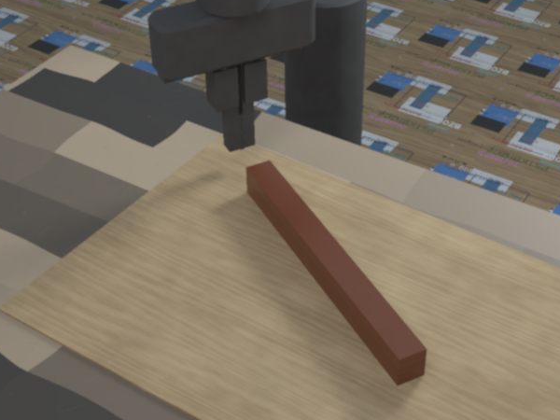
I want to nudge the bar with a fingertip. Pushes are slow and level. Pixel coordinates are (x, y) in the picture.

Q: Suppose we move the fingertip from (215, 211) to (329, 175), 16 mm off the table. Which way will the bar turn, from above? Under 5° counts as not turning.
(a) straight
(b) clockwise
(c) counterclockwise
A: b
